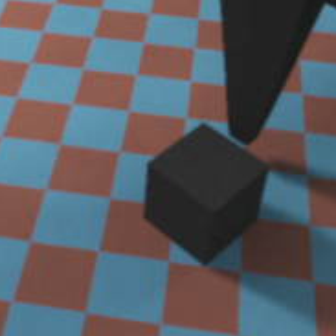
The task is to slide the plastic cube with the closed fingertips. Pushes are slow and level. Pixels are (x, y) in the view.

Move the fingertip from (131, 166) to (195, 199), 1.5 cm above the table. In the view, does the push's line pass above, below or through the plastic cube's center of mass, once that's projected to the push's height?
Through it

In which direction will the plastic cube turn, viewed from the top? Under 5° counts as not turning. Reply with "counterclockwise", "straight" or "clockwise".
straight
